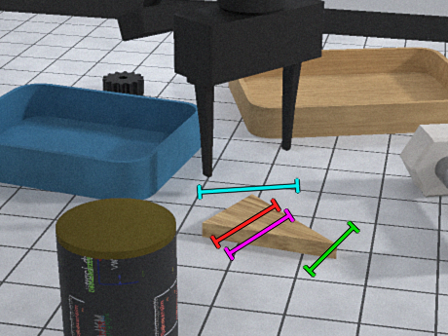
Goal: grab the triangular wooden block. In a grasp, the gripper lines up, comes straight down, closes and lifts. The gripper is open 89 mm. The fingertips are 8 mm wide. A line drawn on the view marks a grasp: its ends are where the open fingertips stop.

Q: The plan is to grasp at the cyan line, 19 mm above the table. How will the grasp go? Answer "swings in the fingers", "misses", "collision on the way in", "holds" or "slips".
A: misses
